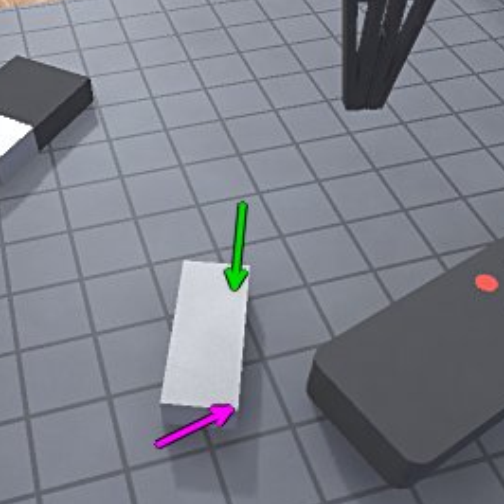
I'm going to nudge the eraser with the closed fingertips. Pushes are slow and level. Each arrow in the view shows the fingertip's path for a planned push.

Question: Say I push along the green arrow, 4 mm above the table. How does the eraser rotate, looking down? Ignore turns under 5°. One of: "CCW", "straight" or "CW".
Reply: straight
